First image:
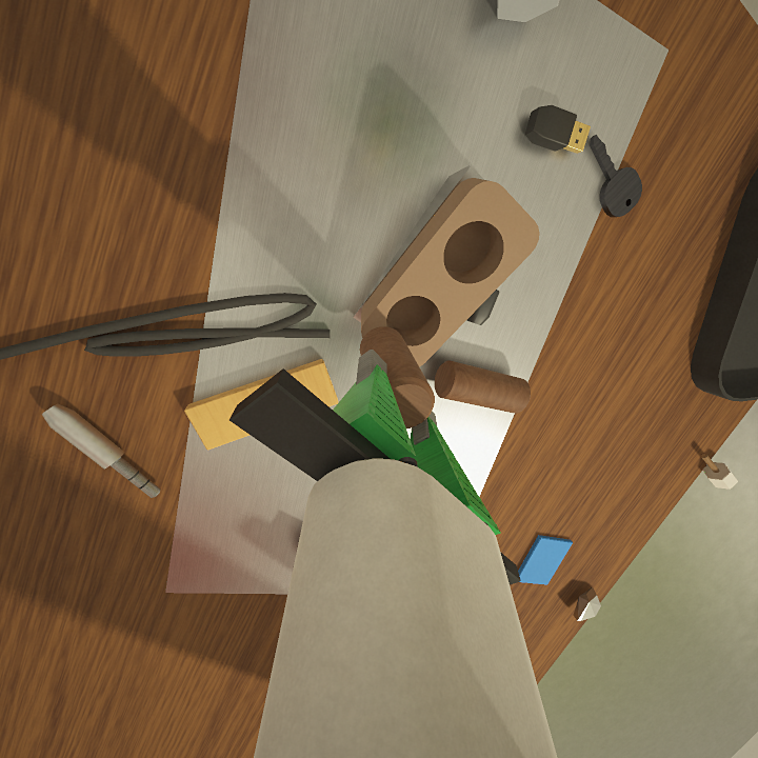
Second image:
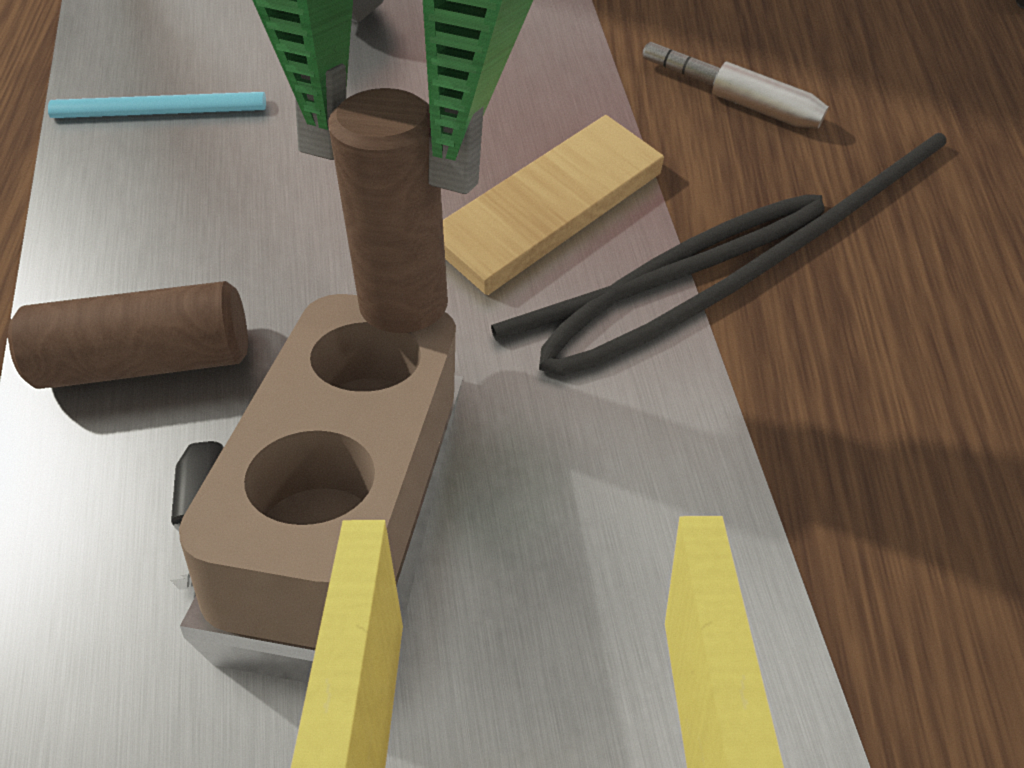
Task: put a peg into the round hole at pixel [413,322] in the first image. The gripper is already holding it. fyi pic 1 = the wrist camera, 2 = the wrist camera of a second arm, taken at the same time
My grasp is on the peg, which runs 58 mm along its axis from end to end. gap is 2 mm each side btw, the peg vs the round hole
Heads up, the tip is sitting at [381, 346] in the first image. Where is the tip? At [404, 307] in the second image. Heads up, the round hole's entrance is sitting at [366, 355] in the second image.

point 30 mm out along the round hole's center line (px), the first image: [421, 350]
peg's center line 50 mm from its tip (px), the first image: [401, 395]
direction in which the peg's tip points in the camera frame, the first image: [-0.15, -0.47, 0.87]
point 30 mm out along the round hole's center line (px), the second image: [359, 254]
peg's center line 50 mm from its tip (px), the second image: [385, 144]
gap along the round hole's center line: 1.5 mm
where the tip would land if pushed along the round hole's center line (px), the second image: [404, 311]
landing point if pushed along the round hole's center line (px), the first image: [381, 345]
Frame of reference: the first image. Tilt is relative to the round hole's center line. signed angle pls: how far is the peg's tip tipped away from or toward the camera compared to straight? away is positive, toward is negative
+3.5°
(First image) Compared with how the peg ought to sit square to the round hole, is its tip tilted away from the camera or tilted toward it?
Away from the camera
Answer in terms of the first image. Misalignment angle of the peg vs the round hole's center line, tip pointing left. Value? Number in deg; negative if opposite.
+7.0
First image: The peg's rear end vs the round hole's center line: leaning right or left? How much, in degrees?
right, 7.0 deg
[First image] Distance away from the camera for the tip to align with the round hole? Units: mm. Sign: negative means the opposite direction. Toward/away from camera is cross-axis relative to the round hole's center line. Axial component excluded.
-9.5
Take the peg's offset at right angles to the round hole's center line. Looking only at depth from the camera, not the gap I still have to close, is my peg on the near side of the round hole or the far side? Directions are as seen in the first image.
It's on the far side.
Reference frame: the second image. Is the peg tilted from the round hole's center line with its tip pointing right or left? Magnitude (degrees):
right, 4.0 deg
